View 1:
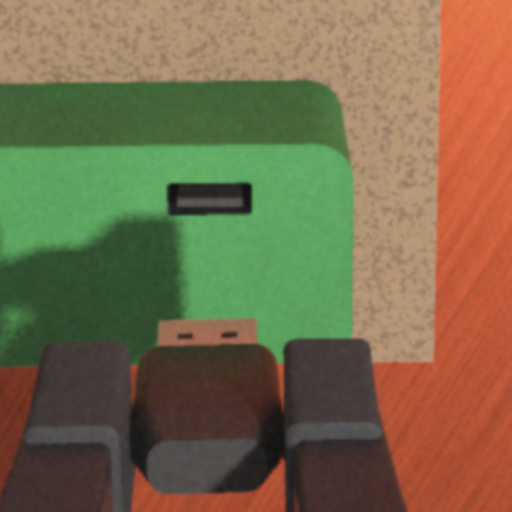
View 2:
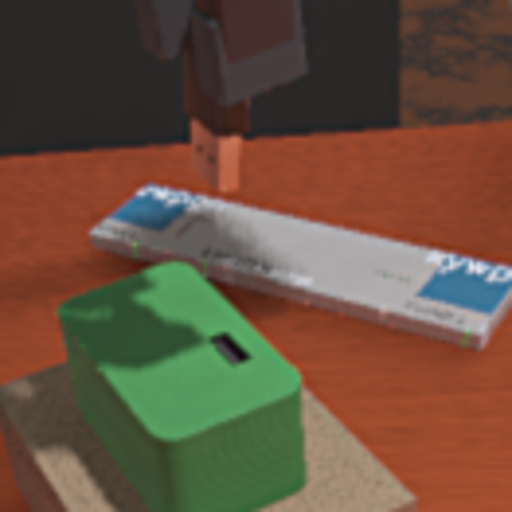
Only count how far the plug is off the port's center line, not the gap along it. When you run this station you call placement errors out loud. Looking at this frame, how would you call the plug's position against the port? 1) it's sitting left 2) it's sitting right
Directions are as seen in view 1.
2
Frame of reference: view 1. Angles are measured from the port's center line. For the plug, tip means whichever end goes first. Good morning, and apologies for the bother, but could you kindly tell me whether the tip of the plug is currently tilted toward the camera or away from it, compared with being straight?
Away
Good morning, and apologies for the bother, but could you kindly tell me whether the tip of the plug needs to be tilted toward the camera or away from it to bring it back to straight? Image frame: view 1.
Toward
